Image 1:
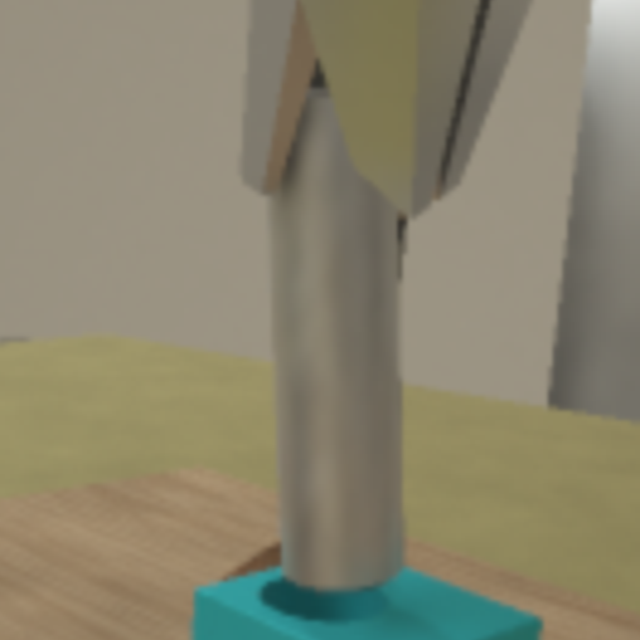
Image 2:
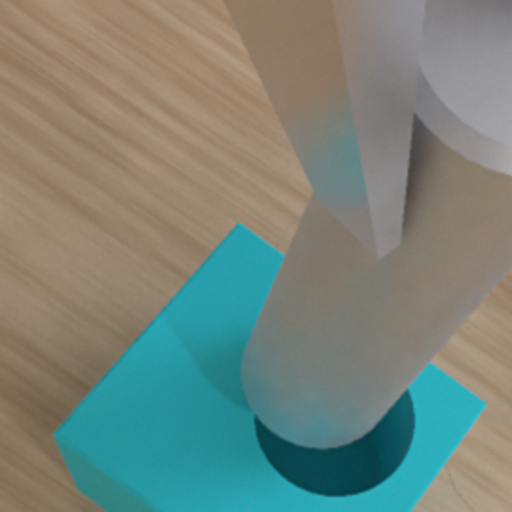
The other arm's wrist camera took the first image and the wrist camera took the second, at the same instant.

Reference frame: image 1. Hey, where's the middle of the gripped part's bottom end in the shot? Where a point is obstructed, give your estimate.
(343,574)
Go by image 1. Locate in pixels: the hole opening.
(324,596)
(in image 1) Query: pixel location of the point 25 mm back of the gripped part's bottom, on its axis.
(340,466)
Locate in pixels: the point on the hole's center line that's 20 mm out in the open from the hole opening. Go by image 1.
(331,513)
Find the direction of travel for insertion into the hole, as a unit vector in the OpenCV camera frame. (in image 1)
[-0.09, 0.98, 0.16]
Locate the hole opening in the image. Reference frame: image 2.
(335,417)
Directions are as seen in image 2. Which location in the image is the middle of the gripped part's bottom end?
(315,377)
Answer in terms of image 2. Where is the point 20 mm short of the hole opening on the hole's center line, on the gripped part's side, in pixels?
(348,387)
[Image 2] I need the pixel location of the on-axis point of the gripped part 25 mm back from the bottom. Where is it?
(346,328)
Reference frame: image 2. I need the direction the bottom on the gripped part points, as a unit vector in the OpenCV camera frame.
[-0.29, 0.34, 0.89]
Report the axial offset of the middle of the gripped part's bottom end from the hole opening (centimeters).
0.8
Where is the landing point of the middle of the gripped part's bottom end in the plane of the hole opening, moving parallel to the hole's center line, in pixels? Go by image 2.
(311,389)
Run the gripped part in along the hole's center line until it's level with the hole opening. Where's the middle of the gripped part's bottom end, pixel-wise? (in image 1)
(340,607)
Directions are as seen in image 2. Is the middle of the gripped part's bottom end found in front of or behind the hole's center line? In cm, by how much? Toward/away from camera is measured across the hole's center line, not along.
0.3 cm behind
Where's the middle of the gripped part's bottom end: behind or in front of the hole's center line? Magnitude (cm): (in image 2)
0.3 cm behind
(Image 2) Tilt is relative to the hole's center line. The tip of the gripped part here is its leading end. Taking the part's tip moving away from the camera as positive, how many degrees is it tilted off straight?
-4.4°
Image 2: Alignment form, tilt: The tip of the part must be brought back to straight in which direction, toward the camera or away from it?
The tip must be brought back 4.4° away from the camera.
